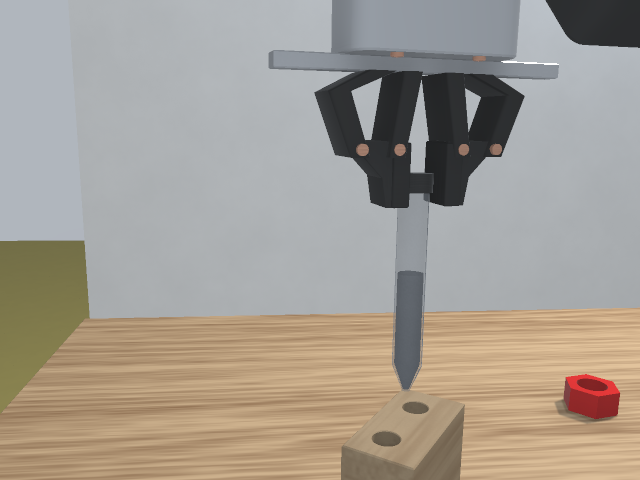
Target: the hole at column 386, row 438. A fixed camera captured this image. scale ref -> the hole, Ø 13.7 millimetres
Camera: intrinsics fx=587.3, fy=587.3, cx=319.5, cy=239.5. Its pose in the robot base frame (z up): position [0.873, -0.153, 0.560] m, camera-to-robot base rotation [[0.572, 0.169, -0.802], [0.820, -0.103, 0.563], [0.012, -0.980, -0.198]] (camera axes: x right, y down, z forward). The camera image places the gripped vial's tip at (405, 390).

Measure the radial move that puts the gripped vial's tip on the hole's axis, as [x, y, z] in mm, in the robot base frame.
[-16.6, 4.8, 0.0]

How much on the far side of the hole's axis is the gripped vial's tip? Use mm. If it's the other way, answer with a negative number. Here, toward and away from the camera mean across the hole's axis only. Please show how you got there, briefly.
Bottom at (405, 390), hole at (386, 438)
Gap along the axis ≈ 32.5 mm
Pushed straight in, it lands at (402, 457)
Its miss has a component of 18.0 px closer to the camera
Scale that way ≈ 1.17 px/mm
Offset = 18.0 / 1.17 = 15.4 mm
Answer: -15.4

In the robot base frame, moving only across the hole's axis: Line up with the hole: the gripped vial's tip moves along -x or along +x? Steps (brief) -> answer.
Move right ≈ -7.9 mm, along [0.69, 0.73, 0.00]
Move farther from the camera ≈ 15.4 mm, along [-0.73, 0.69, 0.00]
x: -7.9 × 0.69 + 15.4 × -0.73 = -16.7 mm
Answer: -x

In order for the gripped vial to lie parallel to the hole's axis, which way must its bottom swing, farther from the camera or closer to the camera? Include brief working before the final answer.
If it were straight, the gripped vial would be seen about 65° from end-on
It's seen about 67° from end-on
Its top leans 67 - 65 = 2° farther from the camera, so its bottom points closer to the camera
Answer: Farther

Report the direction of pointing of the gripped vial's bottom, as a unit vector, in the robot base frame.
[0.03, -0.03, -1.00]

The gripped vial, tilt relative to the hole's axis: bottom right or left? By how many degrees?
0°

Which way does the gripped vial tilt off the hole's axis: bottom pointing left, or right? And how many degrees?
0°
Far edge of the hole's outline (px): (386, 431)
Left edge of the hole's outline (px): (371, 437)
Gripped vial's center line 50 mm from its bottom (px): (410, 277)
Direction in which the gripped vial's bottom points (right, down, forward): [-0.02, 0.99, 0.15]
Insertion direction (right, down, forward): [-0.01, 0.98, 0.20]
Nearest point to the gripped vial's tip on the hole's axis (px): (388, 374)
